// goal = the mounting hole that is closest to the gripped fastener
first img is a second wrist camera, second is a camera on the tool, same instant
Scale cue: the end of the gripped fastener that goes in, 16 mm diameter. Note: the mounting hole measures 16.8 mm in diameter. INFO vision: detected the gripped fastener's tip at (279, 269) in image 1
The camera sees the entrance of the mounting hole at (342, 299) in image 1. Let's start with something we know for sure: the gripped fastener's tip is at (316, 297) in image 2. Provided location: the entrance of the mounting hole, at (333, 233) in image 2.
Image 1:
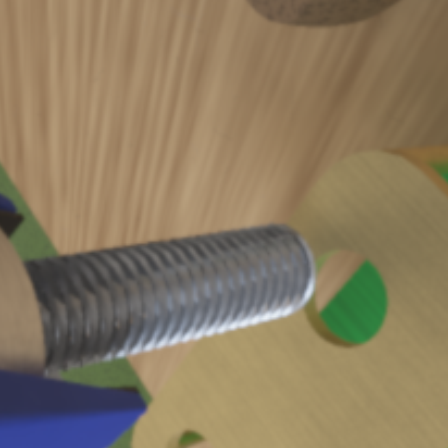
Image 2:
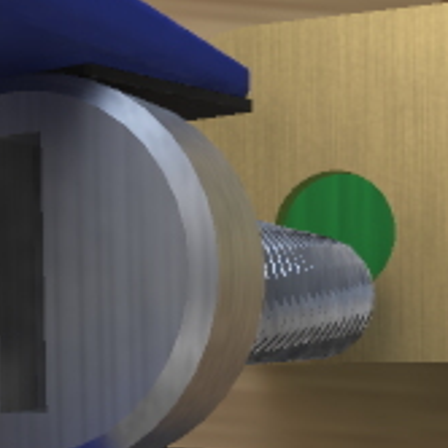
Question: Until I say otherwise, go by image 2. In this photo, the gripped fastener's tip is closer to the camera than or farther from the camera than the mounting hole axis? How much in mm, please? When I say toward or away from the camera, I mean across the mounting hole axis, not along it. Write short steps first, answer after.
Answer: Image 2: tip at (316, 297), mounting hole at (333, 233)
Image 1: tip at (279, 269), mounting hole at (342, 299)
Let g be the gap along the axis, d the offset away from image 2's camera, and s the offset downward in image 2
s ≈ 8.5 mm
In image 2 it looks 0.1 mm out along the axis: 0.3 g + 0.95 d - 0.08 s = 0.1
In image 1 it looks 8.7 mm out along the axis: 0.58 g - 0.77 d + 0.26 s = 8.7
Solving: g = 8.7 mm, d = -1.9 mm
Answer: closer, 1.9 mm
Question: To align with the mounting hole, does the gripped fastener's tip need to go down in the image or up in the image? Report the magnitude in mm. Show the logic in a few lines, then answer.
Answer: Tip at (316, 297), mounting hole at (333, 233)
Gap along the axis ≈ 8.6 mm
Pushed straight in, it lands at (336, 299)
Its miss has a component of 64.1 px down in the image
Scale that way ≈ 7.52 px/mm
Offset = 64.1 / 7.52 = 8.5 mm
Answer: up, 8.5 mm
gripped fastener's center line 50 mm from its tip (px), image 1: (42, 316)
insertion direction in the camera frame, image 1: [0.79, -0.19, 0.59]
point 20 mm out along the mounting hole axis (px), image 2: (284, 221)
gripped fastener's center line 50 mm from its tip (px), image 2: (147, 283)
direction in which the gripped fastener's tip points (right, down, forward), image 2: [0.37, 0.00, 0.93]
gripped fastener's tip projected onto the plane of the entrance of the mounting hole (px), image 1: (310, 263)
